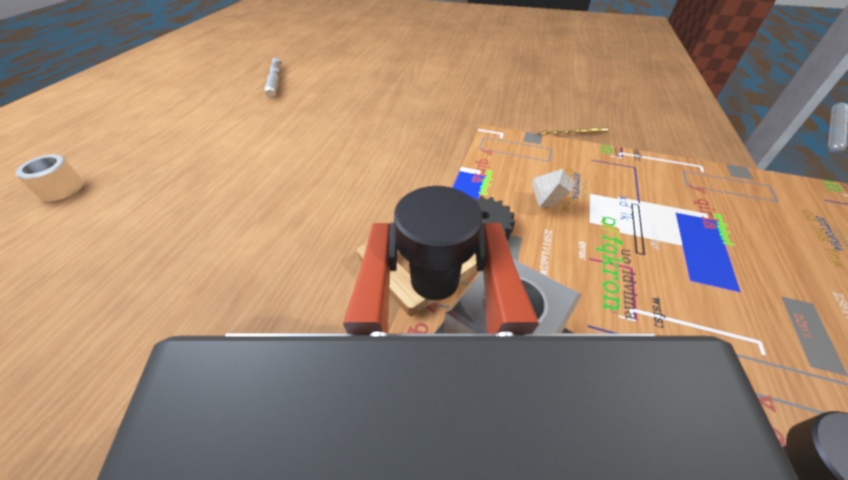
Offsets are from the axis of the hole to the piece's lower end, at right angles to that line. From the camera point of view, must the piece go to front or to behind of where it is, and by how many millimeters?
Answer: To front, 1.4 mm
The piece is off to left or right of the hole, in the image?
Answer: Left
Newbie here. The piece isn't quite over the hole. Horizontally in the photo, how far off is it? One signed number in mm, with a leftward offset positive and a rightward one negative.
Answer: +33.8 mm
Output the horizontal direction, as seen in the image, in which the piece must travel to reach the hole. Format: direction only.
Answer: right
